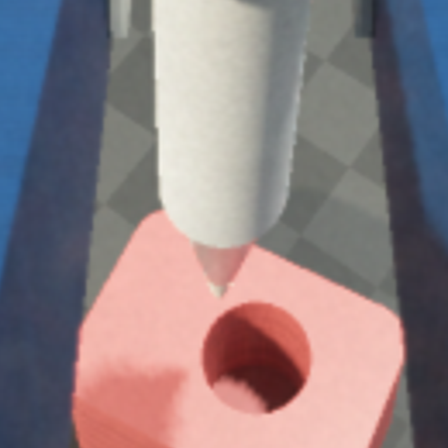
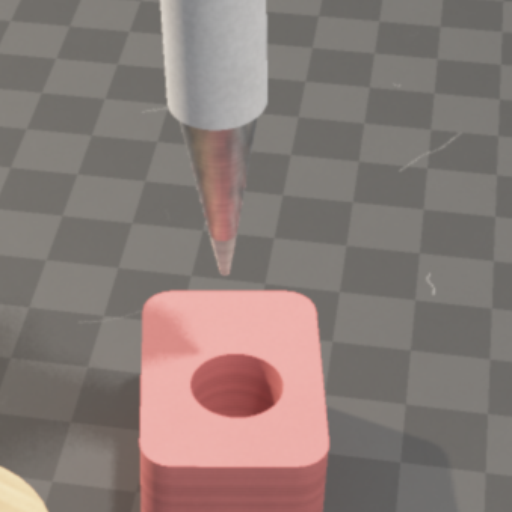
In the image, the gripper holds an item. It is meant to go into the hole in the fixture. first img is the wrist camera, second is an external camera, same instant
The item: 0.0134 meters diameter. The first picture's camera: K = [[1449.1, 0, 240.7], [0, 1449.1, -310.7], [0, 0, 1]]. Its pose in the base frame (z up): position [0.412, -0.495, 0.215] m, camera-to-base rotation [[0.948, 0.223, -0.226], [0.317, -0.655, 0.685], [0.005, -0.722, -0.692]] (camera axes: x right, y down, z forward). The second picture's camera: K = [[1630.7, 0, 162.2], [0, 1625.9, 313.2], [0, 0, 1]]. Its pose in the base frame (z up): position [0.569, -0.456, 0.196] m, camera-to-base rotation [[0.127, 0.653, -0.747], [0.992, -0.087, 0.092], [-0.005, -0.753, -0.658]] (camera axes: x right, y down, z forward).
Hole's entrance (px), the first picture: (256, 356)
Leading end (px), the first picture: (219, 293)
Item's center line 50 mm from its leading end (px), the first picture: (227, 102)
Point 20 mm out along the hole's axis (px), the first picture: (258, 289)
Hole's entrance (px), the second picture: (236, 385)
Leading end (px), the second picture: (224, 272)
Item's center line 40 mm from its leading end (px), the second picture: (215, 47)
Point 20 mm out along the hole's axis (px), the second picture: (240, 285)
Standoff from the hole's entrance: 19 mm
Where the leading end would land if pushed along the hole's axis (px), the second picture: (222, 366)
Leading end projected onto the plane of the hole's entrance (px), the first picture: (220, 357)
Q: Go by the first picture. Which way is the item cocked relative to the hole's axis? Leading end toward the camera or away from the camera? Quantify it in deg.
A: Away, 4°
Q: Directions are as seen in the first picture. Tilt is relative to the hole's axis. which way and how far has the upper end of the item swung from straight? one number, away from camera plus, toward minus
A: -4°
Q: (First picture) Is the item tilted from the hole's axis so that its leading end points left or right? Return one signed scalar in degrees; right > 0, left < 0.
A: -1
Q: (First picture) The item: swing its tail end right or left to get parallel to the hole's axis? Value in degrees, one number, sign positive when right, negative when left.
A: -1
